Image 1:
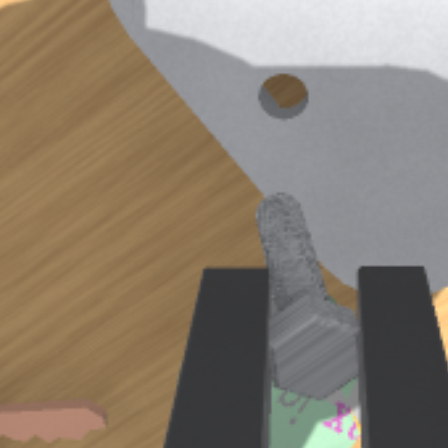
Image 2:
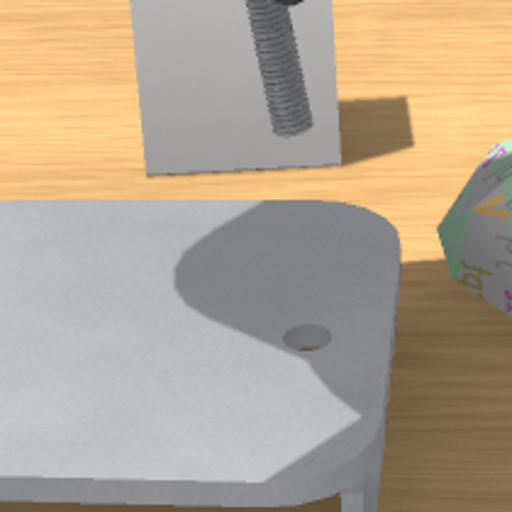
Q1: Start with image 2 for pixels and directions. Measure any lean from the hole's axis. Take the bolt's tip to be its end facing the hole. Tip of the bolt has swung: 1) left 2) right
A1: 2
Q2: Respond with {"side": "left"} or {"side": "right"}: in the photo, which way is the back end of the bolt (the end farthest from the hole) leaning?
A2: {"side": "left"}
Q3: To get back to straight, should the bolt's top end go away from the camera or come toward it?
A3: Toward
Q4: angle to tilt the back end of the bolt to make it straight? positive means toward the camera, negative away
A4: +3.2°
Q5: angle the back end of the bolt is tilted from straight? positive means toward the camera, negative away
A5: -3.2°
